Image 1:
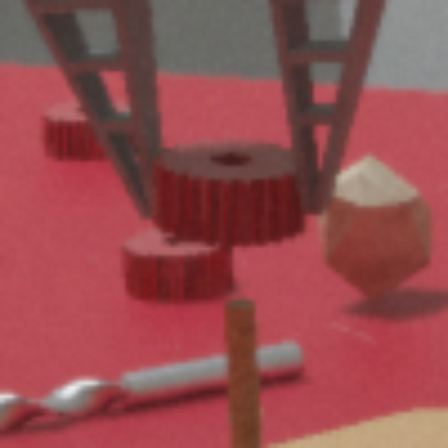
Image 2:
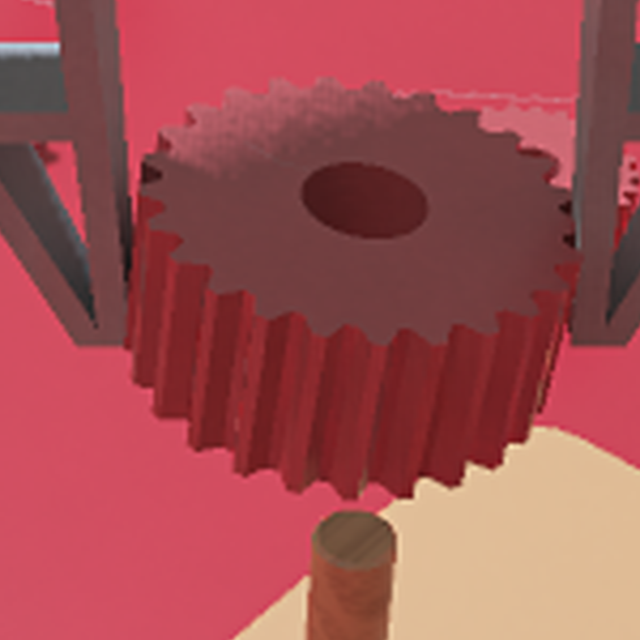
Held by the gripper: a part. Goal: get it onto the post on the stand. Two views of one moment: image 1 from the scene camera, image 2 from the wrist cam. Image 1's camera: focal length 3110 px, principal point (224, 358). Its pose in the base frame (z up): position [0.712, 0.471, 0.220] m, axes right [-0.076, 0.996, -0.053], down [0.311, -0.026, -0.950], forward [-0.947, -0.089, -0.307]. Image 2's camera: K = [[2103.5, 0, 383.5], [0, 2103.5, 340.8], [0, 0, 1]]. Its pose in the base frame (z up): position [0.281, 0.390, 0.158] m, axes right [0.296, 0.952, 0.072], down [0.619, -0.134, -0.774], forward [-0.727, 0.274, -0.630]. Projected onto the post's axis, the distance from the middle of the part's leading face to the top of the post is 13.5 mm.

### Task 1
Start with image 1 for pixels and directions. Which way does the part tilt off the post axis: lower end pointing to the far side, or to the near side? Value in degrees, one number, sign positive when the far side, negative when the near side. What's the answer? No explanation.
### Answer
+2
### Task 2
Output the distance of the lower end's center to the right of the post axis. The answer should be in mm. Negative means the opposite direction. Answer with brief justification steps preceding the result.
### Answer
Lower end at (230, 224), post at (239, 303)
Gap along the axis ≈ 13.5 mm
Pushed straight on, it lands at (234, 297)
Its miss has a component of 4.7 px left
Scale that way ≈ 5.62 px/mm
Offset = 4.7 / 5.62 = 0.8 mm
Answer: -0.8
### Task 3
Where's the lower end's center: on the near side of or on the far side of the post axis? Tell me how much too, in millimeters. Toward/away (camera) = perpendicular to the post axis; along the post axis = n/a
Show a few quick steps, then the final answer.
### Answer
Image 1: lower end at (230, 224), post at (239, 303)
Image 2: lower end at (337, 352), post at (355, 535)
Let g be the gap along the axis, d the offset away from image 1's camera, and s the offset to the right in image 1
s ≈ -0.8 mm
In image 1 it looks 13.9 mm out along the axis: 0.96 g + 0.29 d = 13.9
In image 2 it looks -2.2 mm across the axis (right is positive): -0.43 d + 0.9 s = -2.2
Solving: g = 13.4 mm, d = 3.4 mm
Answer: 3.4 mm to the far side
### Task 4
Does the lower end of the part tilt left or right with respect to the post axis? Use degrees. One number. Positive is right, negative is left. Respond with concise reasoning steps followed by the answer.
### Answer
Lower end at (230, 224)
10 mm back along its center line: (231, 170)
If it were straight, that would be at (227, 170)
The difference has a component of 4.2 px right
At about 5.68 px/mm, that's 4.2 / 5.68 = 0.7 mm
Its top leans asin(0.7 / 10) = 4° that way, so its lower end points left
Answer: -4
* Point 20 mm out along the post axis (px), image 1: (233, 194)
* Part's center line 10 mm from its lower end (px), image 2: (359, 227)
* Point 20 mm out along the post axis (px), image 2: (376, 300)
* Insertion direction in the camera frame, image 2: [-0.07, 0.77, 0.63]
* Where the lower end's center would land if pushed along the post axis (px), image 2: (325, 505)
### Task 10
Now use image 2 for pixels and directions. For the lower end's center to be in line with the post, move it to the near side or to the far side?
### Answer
Near side
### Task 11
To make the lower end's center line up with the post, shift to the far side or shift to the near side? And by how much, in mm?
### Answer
2.7 mm to the near side
